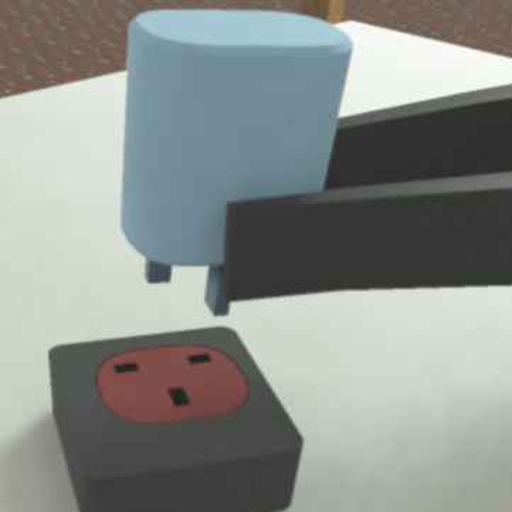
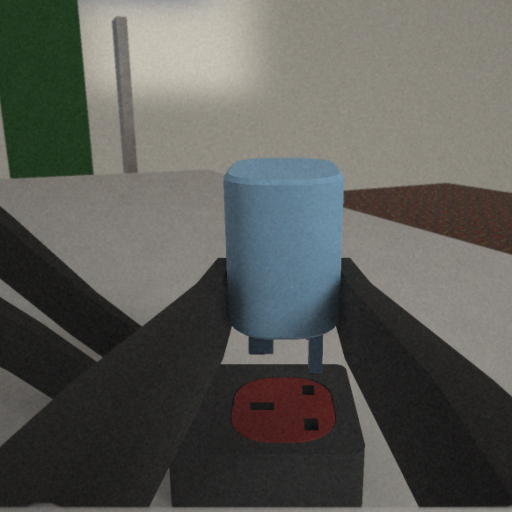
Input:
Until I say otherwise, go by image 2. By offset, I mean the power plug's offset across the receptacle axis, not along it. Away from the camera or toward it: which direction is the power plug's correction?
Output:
Away from the camera.
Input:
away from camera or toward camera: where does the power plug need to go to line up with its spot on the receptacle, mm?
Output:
away from camera, 9 mm
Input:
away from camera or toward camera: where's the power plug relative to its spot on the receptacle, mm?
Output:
toward camera, 9 mm
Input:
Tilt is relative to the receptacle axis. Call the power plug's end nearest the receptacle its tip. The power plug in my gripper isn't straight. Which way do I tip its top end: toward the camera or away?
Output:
Away from the camera.
